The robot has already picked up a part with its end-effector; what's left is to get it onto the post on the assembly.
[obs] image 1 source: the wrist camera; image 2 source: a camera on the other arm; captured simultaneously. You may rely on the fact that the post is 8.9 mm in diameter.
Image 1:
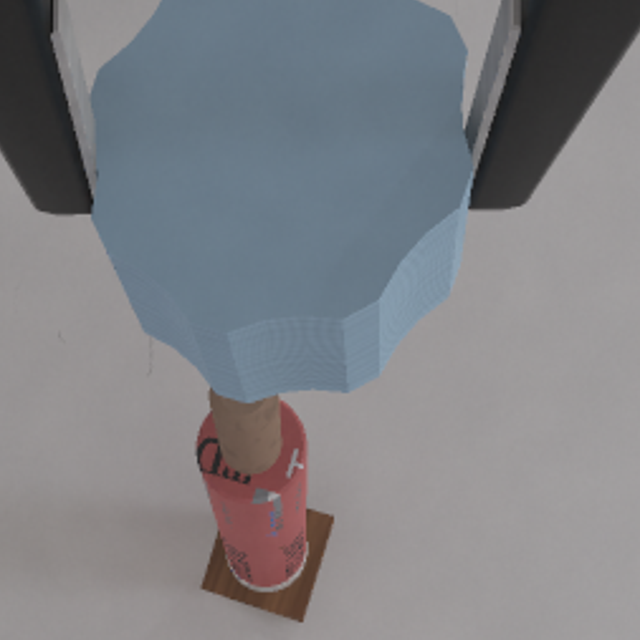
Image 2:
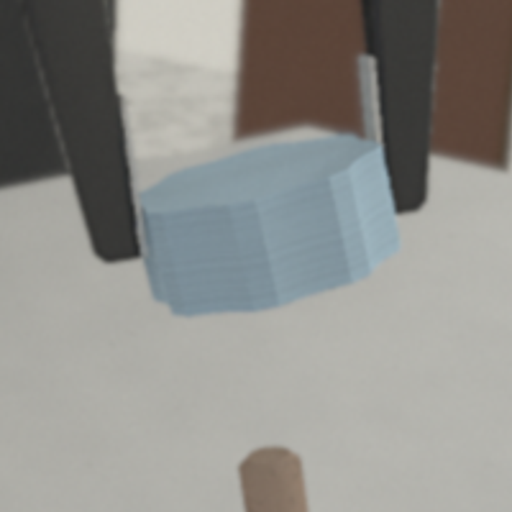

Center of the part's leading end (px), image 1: (289, 236)
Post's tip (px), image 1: (243, 390)
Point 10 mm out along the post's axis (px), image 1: (237, 355)
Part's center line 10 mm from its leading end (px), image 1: (279, 170)
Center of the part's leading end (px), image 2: (276, 273)
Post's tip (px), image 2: (268, 454)
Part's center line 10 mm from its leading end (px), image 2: (260, 203)
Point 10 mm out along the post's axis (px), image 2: (258, 387)
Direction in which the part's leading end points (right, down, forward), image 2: [0.24, 0.92, 0.32]
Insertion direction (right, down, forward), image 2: [0.15, 0.92, 0.36]
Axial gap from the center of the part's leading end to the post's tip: 23.5 mm
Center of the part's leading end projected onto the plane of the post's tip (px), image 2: (298, 431)
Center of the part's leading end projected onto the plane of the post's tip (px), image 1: (292, 341)
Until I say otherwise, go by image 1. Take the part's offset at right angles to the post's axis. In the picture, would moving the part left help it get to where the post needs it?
Yes
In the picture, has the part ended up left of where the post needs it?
No
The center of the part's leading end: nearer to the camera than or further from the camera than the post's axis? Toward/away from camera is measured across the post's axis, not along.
Further
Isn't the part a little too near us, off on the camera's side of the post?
No
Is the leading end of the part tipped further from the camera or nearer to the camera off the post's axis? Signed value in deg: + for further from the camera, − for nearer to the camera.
-3.2
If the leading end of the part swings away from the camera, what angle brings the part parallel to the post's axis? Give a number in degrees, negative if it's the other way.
3.2
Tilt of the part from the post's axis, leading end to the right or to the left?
Right
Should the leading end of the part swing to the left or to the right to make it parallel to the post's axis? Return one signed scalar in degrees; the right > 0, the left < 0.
-4.2
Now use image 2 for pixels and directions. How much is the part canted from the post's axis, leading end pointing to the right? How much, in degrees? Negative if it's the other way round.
5.0
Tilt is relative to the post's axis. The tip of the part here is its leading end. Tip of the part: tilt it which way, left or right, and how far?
5.0° to the left
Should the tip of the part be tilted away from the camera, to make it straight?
Yes
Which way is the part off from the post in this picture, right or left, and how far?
Right, 4.7 mm
